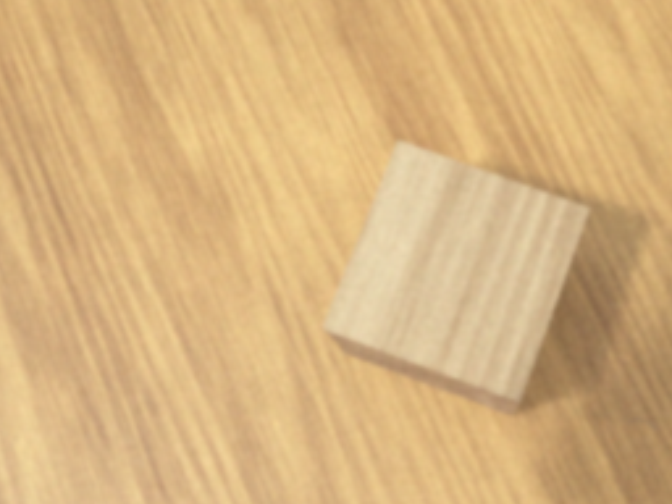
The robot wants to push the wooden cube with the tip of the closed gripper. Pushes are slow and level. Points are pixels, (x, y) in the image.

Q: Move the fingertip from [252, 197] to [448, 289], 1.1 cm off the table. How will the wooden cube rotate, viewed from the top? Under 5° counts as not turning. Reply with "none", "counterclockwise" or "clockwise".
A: none

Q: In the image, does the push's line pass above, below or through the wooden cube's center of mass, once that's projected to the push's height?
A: Through it
